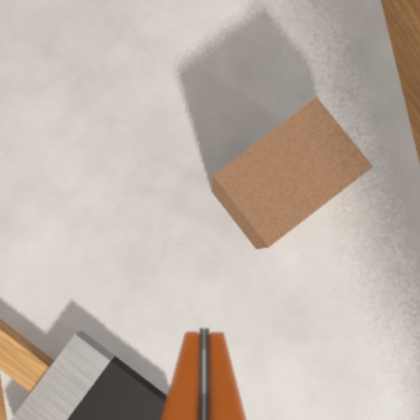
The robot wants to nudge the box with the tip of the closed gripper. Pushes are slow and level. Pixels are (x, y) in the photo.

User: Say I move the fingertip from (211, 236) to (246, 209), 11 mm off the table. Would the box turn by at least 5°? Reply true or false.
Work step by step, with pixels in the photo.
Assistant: In the photo, it goes mostly right.
The center of mass is at (283, 180). Projected to the push's height, it's at (279, 185).
The push's line passes through the center of mass.
Pushing right, through the center of mass, slides it with almost no turn.
Answer: false
